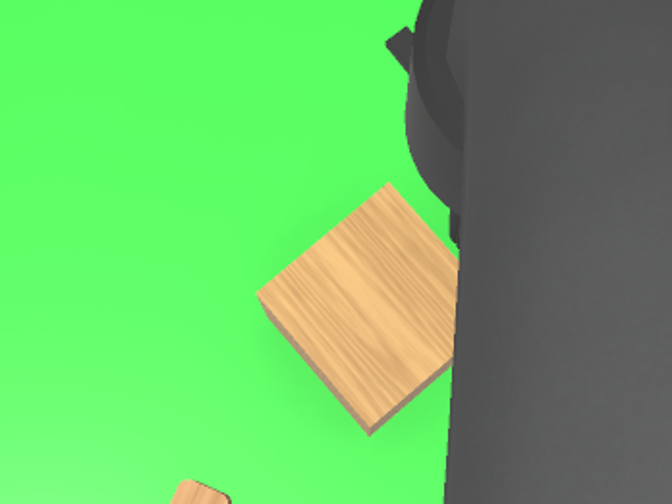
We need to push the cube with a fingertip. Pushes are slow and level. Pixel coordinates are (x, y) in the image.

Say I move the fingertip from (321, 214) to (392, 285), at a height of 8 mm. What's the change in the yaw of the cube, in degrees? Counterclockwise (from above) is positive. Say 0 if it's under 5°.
-14
